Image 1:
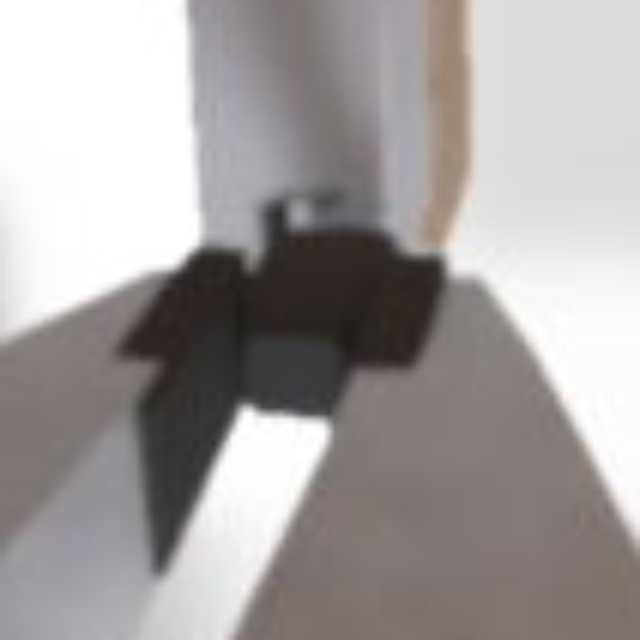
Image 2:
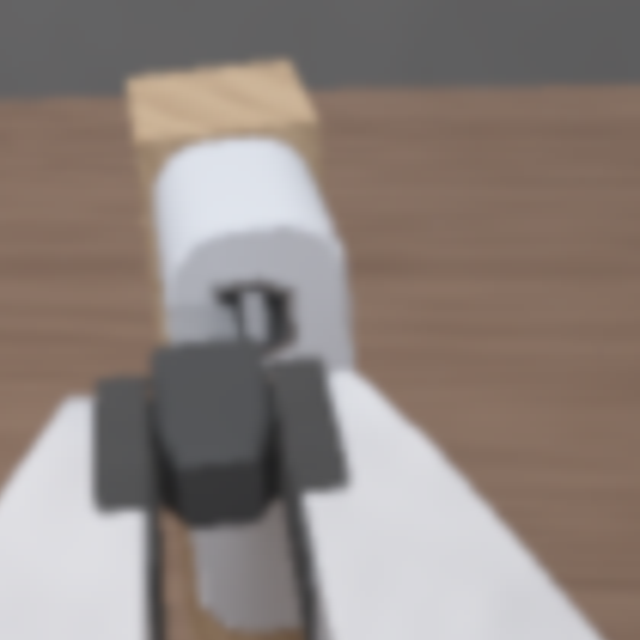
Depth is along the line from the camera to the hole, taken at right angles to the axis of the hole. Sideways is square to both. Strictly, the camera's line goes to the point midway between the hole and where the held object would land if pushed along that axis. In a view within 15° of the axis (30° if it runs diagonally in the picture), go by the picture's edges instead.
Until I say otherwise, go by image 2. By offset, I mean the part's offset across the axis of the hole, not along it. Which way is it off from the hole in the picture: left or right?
Left

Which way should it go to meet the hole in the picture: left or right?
Right

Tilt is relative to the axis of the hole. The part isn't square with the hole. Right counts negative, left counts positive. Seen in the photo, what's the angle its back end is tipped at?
2°

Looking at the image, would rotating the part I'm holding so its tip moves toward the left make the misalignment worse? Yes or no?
No

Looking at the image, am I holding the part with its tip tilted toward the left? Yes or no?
No

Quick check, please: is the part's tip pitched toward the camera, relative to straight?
Yes

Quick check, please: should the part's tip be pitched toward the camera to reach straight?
No
